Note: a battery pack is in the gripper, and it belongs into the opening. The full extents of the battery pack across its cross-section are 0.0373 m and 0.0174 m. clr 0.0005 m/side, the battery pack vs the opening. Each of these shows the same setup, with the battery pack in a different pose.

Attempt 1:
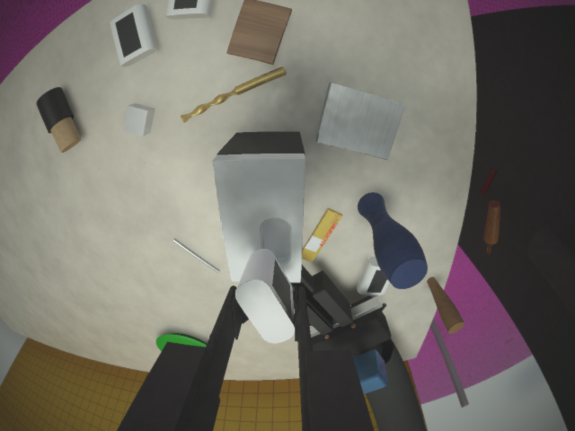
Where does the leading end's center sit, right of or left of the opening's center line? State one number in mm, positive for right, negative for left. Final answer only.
-2.1
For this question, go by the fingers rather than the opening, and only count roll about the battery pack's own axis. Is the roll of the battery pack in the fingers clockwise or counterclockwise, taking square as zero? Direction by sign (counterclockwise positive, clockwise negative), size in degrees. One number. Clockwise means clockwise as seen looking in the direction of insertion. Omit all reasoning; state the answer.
27
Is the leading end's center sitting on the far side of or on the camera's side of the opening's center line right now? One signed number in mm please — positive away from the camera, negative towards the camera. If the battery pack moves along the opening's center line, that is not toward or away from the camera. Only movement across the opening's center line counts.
10.9
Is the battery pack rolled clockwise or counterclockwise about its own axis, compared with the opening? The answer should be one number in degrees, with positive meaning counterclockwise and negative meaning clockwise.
27
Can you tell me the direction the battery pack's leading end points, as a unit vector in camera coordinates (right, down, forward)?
[-0.01, -0.17, 0.99]

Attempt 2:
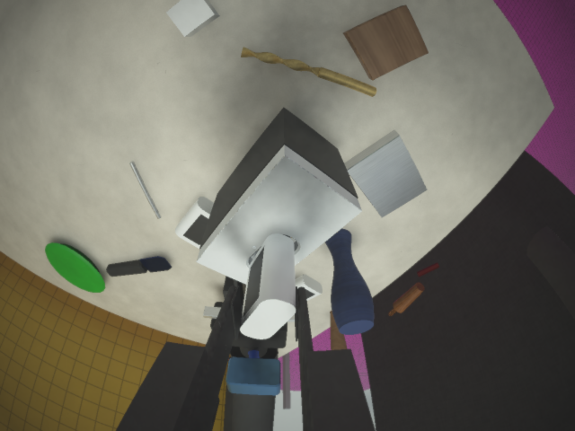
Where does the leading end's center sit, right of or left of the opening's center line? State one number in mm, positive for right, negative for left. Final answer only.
-0.8
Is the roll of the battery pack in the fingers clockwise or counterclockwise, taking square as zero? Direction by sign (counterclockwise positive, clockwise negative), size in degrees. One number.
-29
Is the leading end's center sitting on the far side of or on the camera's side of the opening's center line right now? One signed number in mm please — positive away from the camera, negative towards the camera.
-2.1
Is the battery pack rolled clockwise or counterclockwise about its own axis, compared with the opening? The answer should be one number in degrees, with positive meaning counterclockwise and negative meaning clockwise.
9
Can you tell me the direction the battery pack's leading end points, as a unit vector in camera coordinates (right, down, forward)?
[0.00, -0.54, 0.84]

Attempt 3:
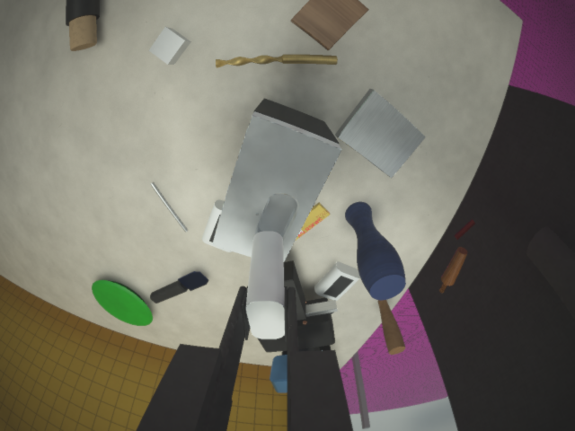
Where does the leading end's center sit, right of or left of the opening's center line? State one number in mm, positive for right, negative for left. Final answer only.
-3.1
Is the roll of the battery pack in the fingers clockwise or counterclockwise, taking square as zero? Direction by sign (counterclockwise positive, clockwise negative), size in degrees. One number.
0
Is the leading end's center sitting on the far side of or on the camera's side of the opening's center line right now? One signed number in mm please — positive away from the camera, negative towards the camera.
10.8
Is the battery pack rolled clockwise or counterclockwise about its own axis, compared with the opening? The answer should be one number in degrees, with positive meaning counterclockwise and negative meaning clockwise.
22
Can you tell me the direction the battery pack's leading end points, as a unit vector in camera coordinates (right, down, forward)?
[-0.03, -0.58, 0.81]

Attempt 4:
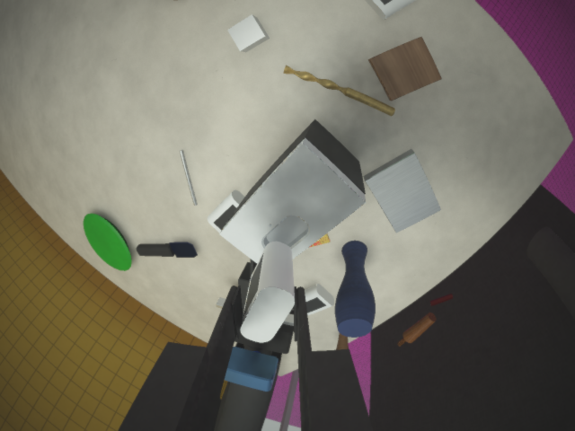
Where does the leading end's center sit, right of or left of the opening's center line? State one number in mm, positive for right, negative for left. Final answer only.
-2.1
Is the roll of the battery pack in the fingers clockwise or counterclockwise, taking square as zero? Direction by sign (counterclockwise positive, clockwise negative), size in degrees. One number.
-25
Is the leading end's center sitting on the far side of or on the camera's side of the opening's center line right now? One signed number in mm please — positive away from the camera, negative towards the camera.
4.3
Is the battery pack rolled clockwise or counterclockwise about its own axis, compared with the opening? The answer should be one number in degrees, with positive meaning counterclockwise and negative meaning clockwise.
16
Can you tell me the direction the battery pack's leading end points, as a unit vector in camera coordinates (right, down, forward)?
[-0.01, -0.33, 0.94]
